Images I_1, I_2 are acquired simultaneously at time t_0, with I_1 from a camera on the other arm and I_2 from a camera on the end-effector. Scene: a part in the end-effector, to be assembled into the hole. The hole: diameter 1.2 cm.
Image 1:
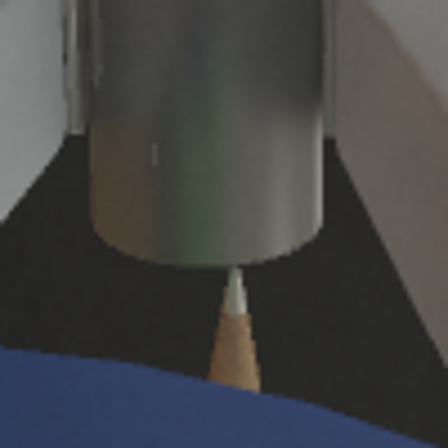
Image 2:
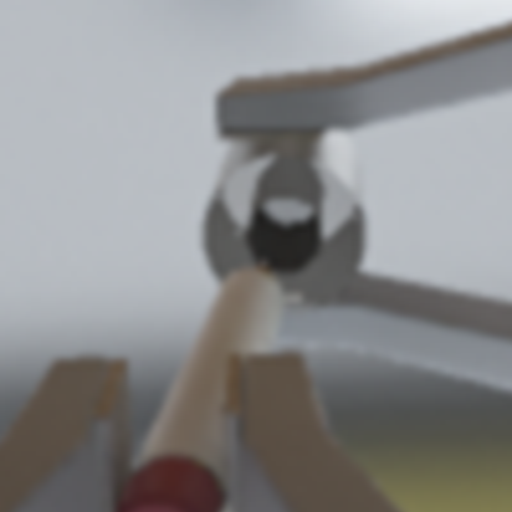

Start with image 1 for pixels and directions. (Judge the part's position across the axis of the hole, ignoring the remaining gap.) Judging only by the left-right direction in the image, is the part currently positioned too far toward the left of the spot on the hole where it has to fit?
No
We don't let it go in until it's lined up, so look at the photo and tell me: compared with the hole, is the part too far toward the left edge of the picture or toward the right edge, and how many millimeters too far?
Toward the right edge, 3.0 mm
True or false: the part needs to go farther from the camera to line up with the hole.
False
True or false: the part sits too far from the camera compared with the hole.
True
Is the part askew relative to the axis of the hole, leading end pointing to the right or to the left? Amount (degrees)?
2° right
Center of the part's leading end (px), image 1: (235, 269)
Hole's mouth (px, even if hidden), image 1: (207, 217)
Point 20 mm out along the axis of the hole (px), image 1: (211, 369)
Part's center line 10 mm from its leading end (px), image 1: (234, 341)
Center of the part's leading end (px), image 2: (263, 267)
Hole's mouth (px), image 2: (284, 236)
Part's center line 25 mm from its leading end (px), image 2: (248, 306)
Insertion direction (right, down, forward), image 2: [0.01, -0.12, 0.99]
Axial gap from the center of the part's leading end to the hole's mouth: 8.0 mm
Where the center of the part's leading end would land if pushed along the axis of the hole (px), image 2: (265, 254)
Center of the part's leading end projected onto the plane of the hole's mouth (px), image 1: (234, 206)
